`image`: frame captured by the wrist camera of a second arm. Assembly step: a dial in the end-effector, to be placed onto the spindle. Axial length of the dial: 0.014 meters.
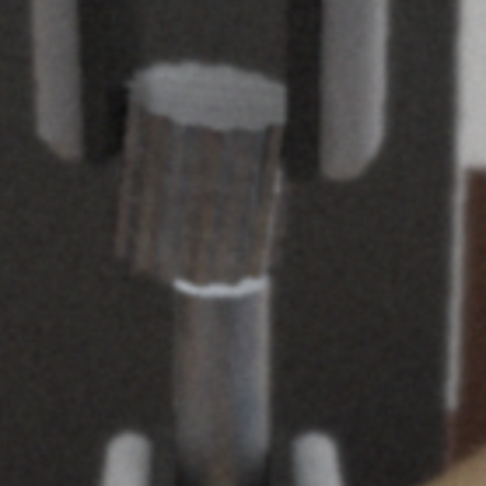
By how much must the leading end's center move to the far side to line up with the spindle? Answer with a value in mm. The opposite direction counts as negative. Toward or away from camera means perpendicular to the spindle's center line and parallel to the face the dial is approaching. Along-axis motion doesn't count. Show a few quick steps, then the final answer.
Leading end at x=194, y=245, spindle at x=221, y=280
Gap along the axis ≈ 5.2 mm
Pushed straight on, it lands at x=194, y=300
Its miss has a component of 19.7 px to the near side
Scale that way ≈ 3.57 px/mm
Offset = 19.7 / 3.57 = 5.5 mm
=> 5.5
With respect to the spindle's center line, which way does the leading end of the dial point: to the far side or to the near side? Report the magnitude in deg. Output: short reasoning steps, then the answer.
If it were straight, the dial would be seen about 73° from end-on
It's seen about 63° from end-on
Its rear end leans 73 - 63 = 10° to the near side, so its leading end points to the far side
=> far side, 10°
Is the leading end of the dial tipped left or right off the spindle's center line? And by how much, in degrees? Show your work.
Leading end at x=194, y=245
10 mm back along its center line: x=207, y=142
If it were straight, that would be at x=193, y=135
The difference has a component of 14.2 px right
At about 11.54 px/mm, that's 14.2 / 11.54 = 1.2 mm
Its rear end leans asin(1.2 / 10) = 7° that way, so its leading end points left
=> left, 7°
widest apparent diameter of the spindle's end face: 94 px
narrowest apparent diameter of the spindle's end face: 30 px
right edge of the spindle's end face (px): x=268, y=280
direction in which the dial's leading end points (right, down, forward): [-0.12, 0.91, 0.39]
